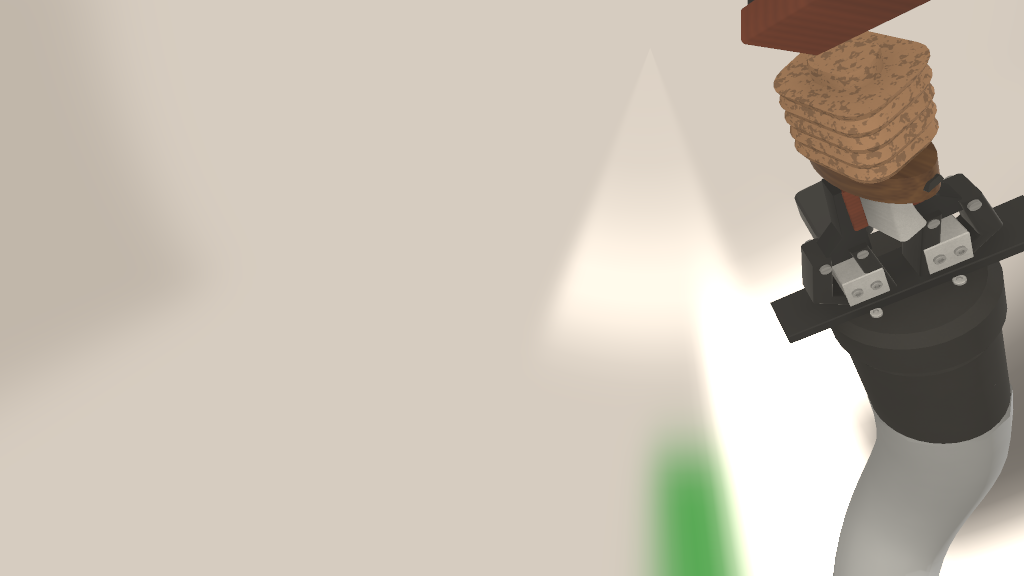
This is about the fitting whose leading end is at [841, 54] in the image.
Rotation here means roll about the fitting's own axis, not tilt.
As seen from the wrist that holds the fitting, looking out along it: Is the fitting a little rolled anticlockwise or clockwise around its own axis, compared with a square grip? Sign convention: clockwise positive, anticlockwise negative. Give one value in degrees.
23
